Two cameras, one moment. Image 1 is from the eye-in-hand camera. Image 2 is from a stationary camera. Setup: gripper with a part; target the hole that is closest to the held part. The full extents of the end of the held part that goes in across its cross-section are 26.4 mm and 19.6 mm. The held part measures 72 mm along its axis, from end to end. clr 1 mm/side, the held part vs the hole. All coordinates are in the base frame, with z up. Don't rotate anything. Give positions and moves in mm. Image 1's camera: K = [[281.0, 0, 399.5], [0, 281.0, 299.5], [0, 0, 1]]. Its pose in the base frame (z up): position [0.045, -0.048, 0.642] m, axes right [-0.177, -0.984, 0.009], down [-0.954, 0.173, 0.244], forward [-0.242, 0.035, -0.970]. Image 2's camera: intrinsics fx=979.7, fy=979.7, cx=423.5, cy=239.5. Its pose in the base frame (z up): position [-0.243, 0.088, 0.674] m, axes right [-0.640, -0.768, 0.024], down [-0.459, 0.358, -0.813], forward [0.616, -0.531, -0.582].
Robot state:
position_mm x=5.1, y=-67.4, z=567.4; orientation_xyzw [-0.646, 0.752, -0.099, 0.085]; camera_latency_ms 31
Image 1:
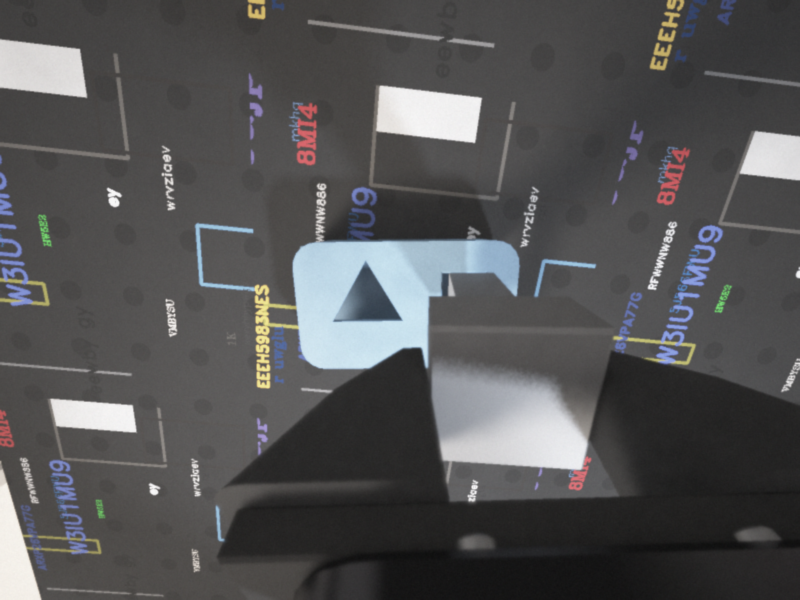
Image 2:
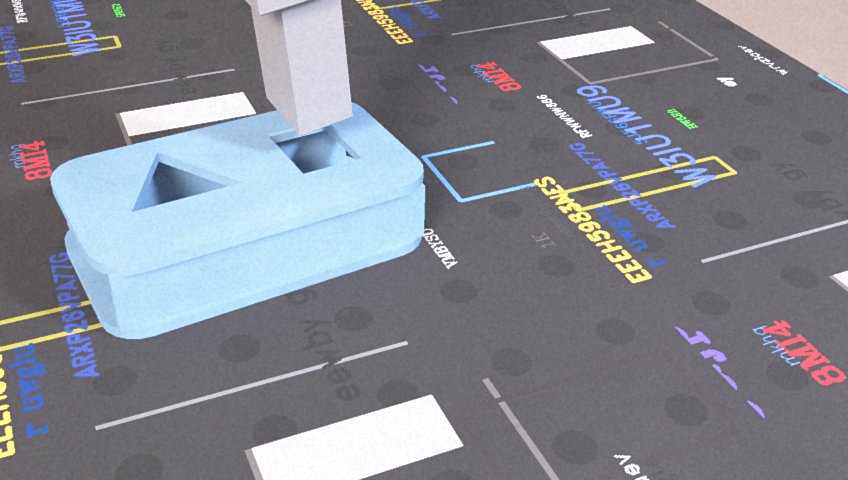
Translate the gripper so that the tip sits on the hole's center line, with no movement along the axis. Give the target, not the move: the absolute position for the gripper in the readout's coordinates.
x=1.8, y=-66.9, z=567.4
